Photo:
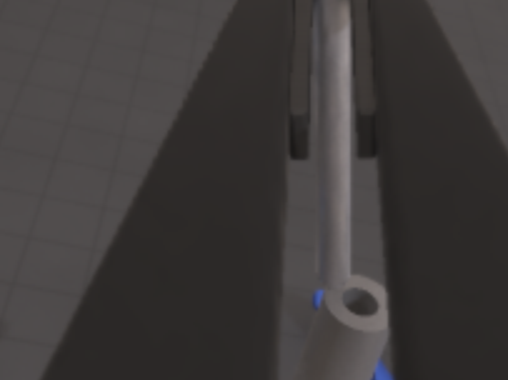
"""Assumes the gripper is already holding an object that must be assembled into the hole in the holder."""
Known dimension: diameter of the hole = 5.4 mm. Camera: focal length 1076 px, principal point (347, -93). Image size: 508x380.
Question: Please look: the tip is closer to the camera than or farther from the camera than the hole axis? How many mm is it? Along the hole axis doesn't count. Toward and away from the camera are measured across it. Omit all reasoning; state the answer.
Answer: 1.0 mm farther

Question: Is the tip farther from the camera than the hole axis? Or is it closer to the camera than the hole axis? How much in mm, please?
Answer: 1.0 mm farther

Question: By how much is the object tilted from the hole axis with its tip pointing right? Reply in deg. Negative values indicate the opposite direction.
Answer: 16

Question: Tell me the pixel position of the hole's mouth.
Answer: (360, 302)

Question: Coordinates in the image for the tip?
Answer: (334, 284)

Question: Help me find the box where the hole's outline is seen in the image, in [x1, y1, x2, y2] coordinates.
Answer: [342, 287, 378, 316]

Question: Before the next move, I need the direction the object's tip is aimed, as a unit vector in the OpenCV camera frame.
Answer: [0.00, 0.93, 0.38]

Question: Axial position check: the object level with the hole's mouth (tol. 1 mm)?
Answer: yes

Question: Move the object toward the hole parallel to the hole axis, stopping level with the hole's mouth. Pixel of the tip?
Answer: (333, 285)

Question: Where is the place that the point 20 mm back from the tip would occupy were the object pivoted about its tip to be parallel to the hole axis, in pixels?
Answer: (374, 172)
